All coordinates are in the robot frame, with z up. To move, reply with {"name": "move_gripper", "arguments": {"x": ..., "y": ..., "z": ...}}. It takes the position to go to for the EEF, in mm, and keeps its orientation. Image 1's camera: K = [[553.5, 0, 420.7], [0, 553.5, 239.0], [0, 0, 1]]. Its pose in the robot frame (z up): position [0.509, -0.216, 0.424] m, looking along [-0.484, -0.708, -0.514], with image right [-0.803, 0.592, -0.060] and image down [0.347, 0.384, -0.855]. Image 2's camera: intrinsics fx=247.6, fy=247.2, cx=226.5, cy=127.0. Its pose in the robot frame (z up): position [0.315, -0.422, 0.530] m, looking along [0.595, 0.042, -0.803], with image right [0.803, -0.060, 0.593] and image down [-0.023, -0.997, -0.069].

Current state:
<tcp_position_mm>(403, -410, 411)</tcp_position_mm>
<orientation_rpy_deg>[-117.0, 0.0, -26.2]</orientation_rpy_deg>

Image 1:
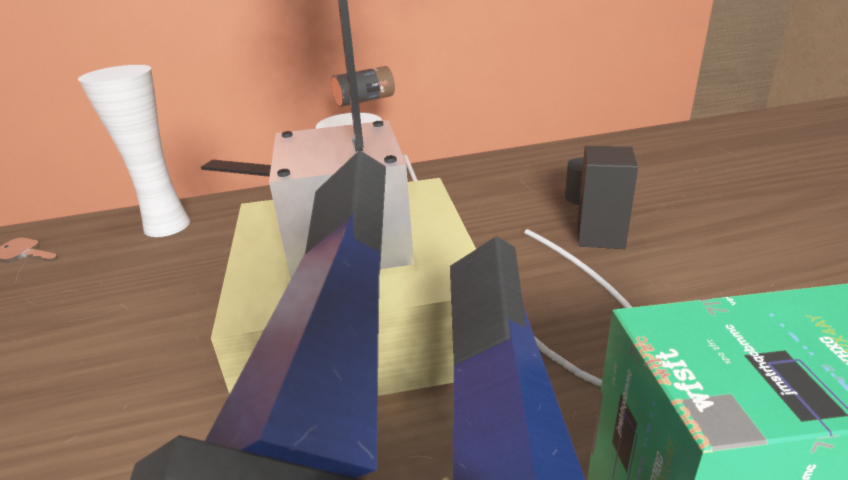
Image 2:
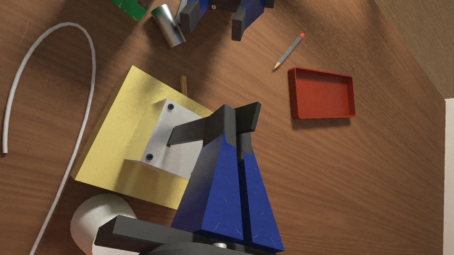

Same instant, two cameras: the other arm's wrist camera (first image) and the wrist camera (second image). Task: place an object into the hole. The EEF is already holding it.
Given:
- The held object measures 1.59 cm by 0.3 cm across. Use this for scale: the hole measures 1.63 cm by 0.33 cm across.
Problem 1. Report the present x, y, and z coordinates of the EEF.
(403, -410, 411)
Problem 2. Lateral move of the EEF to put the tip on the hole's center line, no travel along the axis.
{"name": "move_gripper", "arguments": {"x": 403, "y": -411, "z": 411}}
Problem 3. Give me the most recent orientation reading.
[-117.0, 0.0, -26.2]
